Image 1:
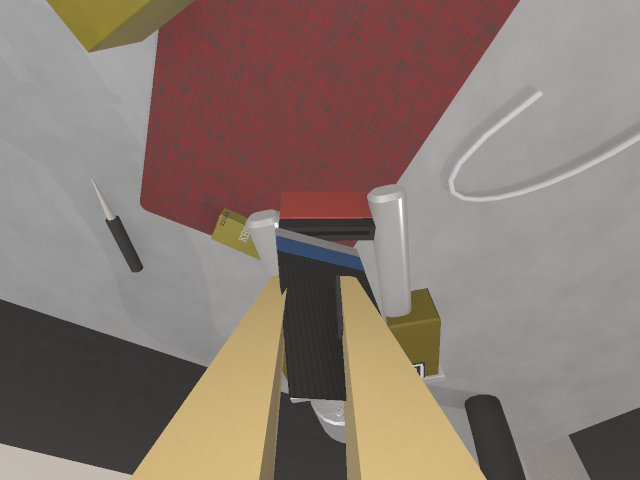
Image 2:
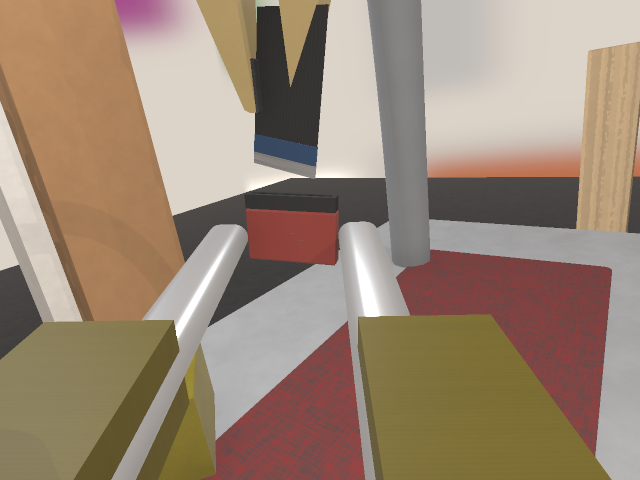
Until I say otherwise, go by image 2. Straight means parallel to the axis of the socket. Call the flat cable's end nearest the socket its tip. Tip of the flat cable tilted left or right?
Left
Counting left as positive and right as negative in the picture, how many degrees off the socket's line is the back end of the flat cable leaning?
-6°
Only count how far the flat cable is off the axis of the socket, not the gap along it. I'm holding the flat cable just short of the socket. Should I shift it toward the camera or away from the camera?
I should shift it toward the camera.
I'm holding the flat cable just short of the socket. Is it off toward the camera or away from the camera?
It's off away from the camera.
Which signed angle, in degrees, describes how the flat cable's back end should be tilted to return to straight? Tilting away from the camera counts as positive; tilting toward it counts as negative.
+3°
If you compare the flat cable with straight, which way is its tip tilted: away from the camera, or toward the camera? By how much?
Away from the camera, 3 degrees
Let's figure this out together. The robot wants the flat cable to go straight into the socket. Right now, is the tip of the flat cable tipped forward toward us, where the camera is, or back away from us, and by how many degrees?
Back away from us, 3 degrees.
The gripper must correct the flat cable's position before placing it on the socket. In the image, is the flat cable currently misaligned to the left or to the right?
To the left
